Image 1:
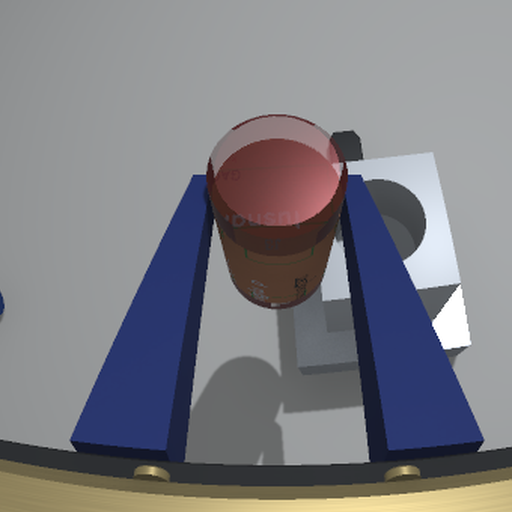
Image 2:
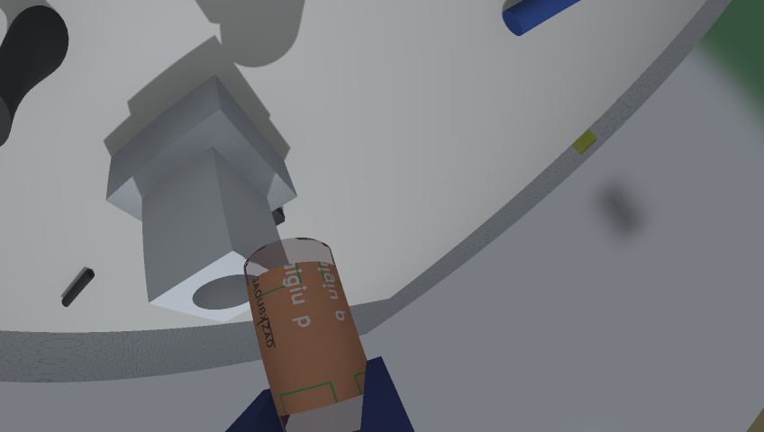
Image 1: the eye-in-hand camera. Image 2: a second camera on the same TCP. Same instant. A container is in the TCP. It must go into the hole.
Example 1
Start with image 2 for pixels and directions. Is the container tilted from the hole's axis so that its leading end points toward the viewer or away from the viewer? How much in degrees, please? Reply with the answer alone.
Toward, 3°
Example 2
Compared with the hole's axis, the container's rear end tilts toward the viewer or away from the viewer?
Away
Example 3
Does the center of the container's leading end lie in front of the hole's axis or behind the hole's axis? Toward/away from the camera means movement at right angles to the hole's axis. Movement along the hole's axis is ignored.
In front
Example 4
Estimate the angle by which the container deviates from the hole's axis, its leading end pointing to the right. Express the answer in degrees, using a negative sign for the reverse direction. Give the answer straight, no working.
+6
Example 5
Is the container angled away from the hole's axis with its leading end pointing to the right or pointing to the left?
Right
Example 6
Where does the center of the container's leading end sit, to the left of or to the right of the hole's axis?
Right
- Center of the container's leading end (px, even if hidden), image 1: x=277, y=264
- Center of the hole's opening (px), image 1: x=379, y=221
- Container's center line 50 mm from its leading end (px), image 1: x=277, y=197
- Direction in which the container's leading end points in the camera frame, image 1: [0.00, 0.49, 0.87]
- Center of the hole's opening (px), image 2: x=229, y=293
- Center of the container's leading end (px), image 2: x=286, y=257
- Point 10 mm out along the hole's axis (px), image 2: x=235, y=314
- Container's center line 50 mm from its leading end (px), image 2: x=326, y=397
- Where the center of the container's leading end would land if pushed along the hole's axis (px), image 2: x=282, y=244
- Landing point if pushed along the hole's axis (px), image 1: x=278, y=269
